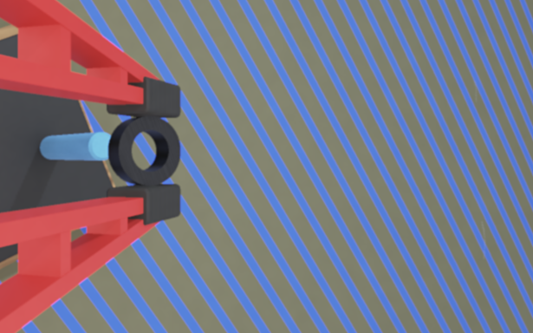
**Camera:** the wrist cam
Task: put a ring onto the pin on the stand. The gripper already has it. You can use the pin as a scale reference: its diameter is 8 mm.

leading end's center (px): (138, 150)
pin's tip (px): (102, 146)
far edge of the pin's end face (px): (113, 146)
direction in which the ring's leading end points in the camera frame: [-0.49, 0.00, 0.87]
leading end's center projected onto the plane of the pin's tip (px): (92, 151)
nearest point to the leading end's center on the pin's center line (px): (150, 145)
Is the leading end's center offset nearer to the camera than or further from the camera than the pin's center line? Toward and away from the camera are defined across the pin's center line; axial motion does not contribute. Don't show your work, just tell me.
nearer
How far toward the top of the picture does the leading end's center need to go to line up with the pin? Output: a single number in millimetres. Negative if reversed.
+1.4
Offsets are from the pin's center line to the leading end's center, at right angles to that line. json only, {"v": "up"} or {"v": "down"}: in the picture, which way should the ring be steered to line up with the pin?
{"v": "up"}
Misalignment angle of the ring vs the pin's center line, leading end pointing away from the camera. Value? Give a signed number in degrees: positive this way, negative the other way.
0
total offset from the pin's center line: 3.5 mm
